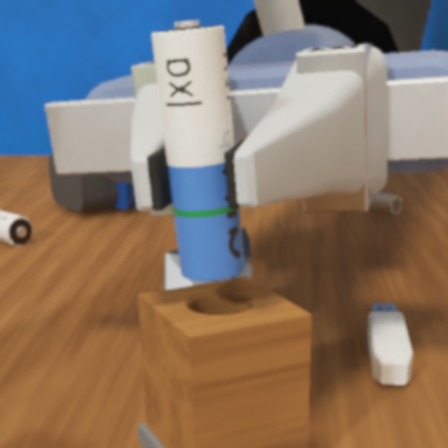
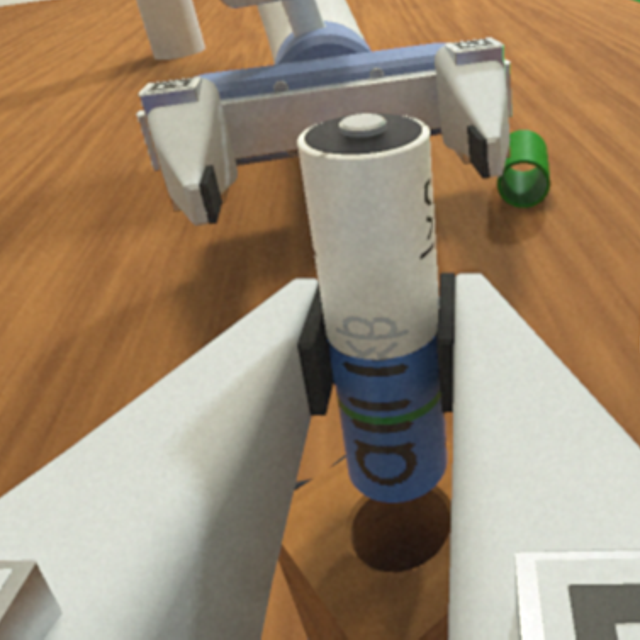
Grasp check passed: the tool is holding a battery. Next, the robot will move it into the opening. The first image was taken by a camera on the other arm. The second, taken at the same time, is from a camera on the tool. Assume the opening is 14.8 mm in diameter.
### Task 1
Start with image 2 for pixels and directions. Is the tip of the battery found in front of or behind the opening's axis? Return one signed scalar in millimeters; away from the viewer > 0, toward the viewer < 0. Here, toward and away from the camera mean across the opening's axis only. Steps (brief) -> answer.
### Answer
Image 2: bottom at (397, 463), opening at (399, 522)
Image 1: bottom at (212, 272), opening at (220, 303)
Let g be the gap along the axis, d the offset away from image 2's camera, and s the offset to the right in image 2
s ≈ 1.5 mm
In image 2 it looks 7.7 mm out along the axis: 0.63 g + 0.78 d - 0.01 s = 7.7
In image 1 it looks 6.9 mm out along the axis: 0.94 g - 0.33 d = 6.9
Solving: g = 8.4 mm, d = 3.1 mm
So: 3.1
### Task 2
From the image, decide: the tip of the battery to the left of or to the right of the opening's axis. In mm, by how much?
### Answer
1.5 mm right
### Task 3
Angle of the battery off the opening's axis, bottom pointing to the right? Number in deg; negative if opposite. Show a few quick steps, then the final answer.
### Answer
Bottom at (397, 463)
50 mm back along its center line: (363, 131)
If it were straight, that would be at (328, 136)
The difference has a component of 35.6 px to the right
At about 9.29 px/mm, that's 35.6 / 9.29 = 3.8 mm
Its top leans asin(3.8 / 50) = 4° that way, so its bottom points to the left
So: -4
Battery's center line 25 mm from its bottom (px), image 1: (201, 157)
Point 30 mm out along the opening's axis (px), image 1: (217, 171)
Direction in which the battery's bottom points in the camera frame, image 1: [0.09, 0.91, 0.41]
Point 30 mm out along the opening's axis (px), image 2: (363, 362)
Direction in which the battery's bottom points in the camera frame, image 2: [0.04, 0.88, 0.47]
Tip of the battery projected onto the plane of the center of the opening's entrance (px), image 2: (406, 502)
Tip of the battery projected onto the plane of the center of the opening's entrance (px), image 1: (213, 307)
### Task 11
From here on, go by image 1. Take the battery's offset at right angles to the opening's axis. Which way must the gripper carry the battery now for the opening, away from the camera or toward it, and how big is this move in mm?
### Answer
Away from the camera, 3.0 mm.
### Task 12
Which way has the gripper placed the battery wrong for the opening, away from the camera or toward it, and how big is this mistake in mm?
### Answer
Toward the camera, 3.0 mm.
